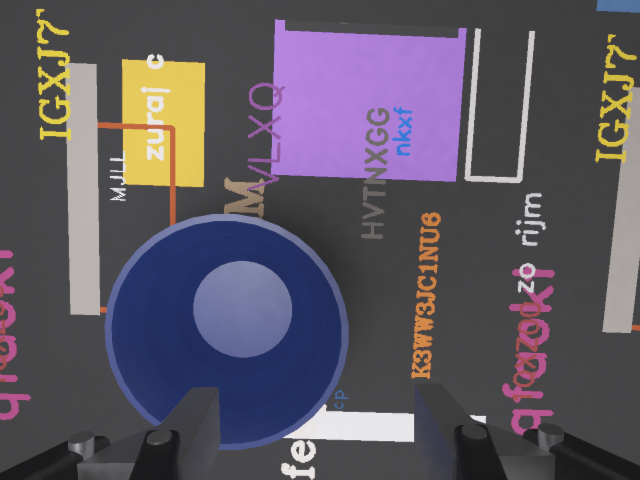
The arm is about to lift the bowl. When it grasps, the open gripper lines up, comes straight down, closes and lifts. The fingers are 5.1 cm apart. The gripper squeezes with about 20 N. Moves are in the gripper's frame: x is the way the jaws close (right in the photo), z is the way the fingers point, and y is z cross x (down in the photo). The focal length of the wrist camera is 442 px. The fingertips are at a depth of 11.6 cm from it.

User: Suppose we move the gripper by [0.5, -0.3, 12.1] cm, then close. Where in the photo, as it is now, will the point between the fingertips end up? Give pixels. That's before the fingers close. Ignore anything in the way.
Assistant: [324, 295]

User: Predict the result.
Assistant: It swings in the fingers, since they grip too far from its center of mass.

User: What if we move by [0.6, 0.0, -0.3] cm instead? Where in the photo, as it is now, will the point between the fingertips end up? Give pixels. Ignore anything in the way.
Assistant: [340, 419]

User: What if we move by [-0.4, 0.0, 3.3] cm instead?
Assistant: [304, 366]

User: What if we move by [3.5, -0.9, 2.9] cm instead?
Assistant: [422, 343]

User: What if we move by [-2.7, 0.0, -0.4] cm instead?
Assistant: [208, 424]
